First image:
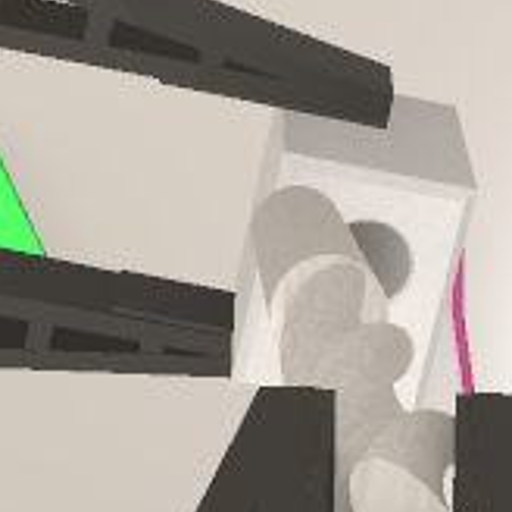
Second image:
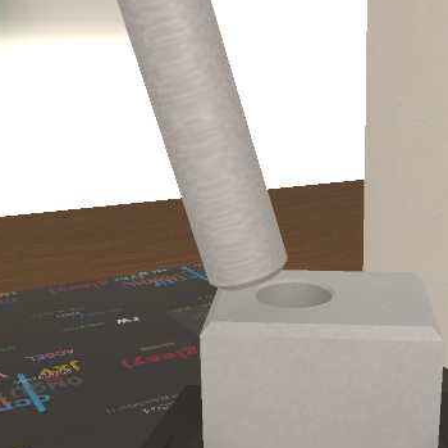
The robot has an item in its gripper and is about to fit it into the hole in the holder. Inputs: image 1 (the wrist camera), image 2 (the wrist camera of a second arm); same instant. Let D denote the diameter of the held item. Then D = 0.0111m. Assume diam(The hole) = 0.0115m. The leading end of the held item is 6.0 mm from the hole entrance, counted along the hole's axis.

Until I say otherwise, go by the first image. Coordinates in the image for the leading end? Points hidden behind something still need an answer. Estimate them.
[296, 230]
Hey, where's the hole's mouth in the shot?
[365, 264]
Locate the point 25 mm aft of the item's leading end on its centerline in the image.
[310, 265]
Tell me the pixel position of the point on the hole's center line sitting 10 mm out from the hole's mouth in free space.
[369, 301]
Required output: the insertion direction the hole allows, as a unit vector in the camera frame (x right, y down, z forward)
[0.01, -0.27, 0.96]
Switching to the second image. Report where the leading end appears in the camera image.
[250, 276]
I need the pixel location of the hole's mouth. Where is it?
[293, 292]
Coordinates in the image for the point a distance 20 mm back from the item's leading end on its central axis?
[206, 135]
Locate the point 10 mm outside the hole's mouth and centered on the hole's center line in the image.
[293, 228]
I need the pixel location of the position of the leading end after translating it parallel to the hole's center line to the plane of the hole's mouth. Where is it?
[250, 317]
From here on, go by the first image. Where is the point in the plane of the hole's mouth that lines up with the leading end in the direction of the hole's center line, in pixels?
[295, 209]
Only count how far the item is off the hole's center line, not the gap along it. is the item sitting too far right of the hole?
no
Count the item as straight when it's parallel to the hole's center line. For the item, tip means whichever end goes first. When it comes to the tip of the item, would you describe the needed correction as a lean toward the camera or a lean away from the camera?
Toward
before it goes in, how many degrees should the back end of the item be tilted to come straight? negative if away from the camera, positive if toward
-15°
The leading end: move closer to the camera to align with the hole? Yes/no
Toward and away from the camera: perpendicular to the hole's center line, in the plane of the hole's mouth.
no
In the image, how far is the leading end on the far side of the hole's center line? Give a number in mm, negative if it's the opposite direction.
-8.0
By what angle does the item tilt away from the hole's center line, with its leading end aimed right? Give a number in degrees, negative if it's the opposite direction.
-4
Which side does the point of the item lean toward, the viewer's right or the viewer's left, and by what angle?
The viewer's left, 4°
